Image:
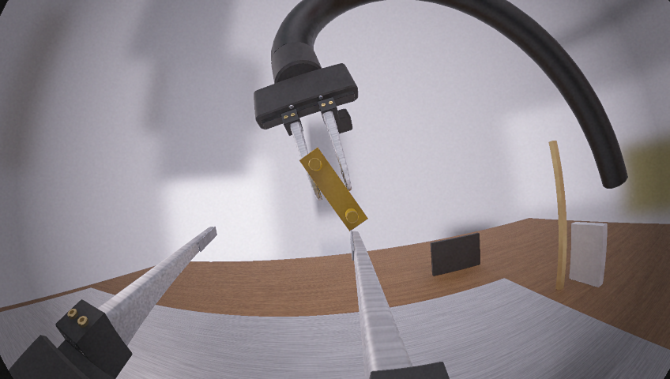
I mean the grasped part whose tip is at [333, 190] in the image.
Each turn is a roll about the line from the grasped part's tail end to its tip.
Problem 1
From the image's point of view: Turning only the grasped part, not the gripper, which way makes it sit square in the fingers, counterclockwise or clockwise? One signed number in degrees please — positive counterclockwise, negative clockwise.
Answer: -18
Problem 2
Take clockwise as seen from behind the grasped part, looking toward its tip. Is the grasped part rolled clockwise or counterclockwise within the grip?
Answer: clockwise
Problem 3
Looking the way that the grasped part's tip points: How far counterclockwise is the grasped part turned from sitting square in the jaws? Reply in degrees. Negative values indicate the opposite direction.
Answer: -18
